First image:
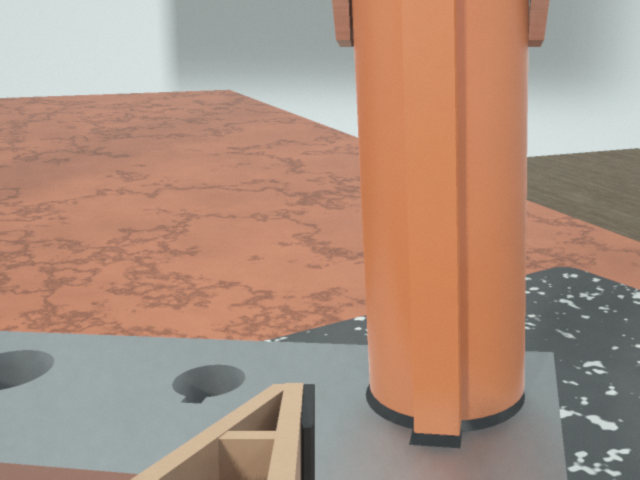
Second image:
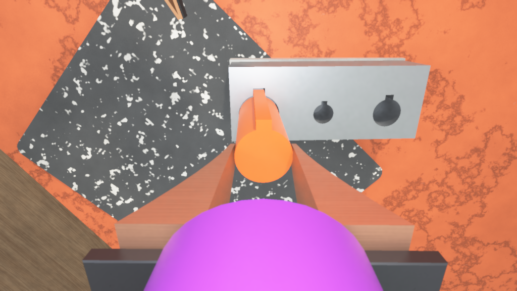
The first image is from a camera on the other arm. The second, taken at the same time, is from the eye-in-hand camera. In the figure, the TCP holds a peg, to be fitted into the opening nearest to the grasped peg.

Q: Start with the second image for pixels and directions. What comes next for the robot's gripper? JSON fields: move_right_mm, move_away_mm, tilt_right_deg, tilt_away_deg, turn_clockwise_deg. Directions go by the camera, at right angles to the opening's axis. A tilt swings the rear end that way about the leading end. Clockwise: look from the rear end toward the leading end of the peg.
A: {"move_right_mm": 0.5, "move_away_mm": 0.0, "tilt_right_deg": 0, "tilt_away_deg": 0, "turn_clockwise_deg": 0}
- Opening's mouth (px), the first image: (444, 392)
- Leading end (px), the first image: (445, 383)
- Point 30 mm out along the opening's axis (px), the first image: (441, 274)
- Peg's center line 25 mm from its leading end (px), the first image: (444, 284)
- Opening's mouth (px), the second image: (259, 114)
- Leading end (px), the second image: (258, 115)
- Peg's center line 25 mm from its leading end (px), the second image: (259, 124)
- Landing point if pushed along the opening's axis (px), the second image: (258, 114)
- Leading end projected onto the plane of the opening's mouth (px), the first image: (446, 392)
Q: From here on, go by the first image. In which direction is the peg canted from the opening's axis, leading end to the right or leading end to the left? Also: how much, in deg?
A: 0°
